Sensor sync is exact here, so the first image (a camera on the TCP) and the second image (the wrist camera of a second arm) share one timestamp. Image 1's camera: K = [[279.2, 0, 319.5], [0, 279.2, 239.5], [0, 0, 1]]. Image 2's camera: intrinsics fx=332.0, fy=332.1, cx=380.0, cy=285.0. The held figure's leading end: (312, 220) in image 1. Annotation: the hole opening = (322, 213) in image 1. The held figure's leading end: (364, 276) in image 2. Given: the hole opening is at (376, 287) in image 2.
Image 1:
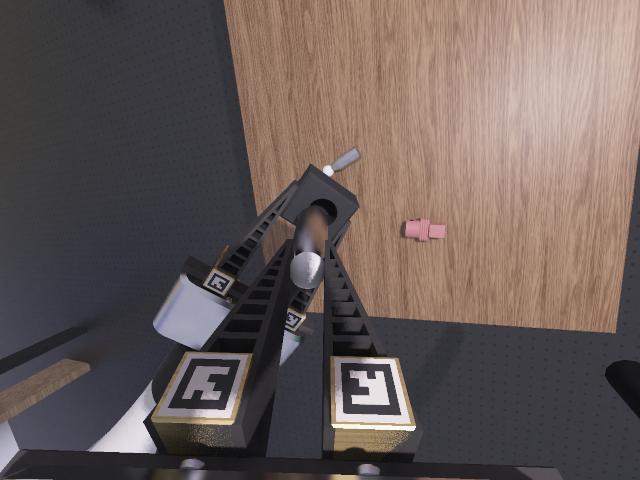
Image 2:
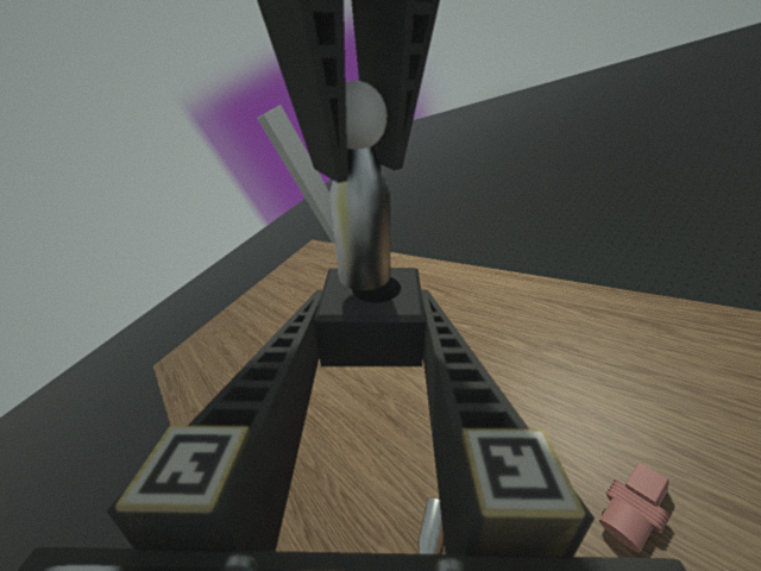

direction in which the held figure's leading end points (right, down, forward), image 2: [0.02, 0.81, 0.59]
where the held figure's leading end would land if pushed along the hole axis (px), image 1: (312, 215)
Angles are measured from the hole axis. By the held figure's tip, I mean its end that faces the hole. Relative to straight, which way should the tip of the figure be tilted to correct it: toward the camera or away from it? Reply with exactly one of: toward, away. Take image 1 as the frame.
away
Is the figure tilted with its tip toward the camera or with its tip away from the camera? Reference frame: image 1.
It's tilted 2° with its tip toward the camera.
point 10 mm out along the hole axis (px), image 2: (376, 267)
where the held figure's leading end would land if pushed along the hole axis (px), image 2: (365, 295)
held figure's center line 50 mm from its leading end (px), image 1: (308, 262)
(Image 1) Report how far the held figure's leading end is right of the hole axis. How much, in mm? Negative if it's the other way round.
-6.5
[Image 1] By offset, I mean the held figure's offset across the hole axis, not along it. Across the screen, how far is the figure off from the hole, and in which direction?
6.5 mm to the left
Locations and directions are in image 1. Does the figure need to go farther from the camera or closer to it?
Closer to the camera, by 1.9 mm.
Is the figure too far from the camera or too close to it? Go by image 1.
Too far from the camera, by 1.9 mm.
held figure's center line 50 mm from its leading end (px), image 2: (357, 140)
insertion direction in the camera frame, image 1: [0.00, -0.47, 0.89]
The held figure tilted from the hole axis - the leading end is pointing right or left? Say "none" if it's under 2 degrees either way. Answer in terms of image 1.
none
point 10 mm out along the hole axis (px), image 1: (322, 218)
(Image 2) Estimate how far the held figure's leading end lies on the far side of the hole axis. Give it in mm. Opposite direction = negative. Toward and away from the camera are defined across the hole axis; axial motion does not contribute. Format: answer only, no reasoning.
-5.0
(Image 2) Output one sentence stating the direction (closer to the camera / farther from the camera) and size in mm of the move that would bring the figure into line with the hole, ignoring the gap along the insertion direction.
Move it 5.0 mm farther from the camera.
